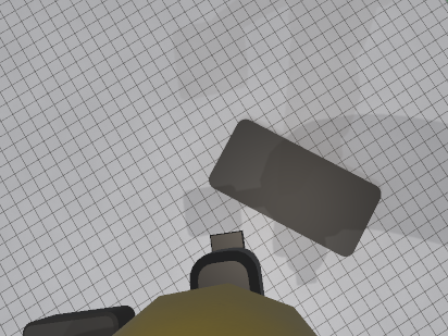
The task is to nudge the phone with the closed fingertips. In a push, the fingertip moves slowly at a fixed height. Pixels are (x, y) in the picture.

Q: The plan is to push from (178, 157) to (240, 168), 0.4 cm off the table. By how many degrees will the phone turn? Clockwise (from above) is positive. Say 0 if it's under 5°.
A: 0
